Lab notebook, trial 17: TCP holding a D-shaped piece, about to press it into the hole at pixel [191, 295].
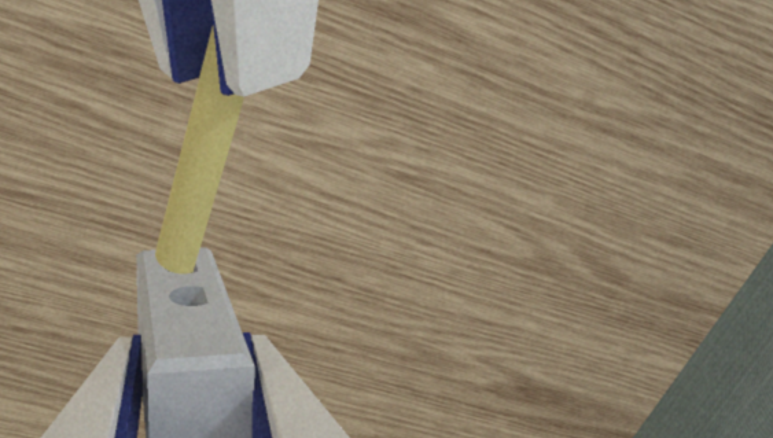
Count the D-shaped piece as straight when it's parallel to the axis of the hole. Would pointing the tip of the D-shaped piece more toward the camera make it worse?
No
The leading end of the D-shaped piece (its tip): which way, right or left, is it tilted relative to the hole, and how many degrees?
Left, 13°
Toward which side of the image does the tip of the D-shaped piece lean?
Left
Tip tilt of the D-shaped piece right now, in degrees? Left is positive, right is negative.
+13°
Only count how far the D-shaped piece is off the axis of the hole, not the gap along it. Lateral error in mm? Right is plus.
-2.5 mm
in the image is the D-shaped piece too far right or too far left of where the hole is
too far left
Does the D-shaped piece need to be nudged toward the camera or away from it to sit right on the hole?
Away from it
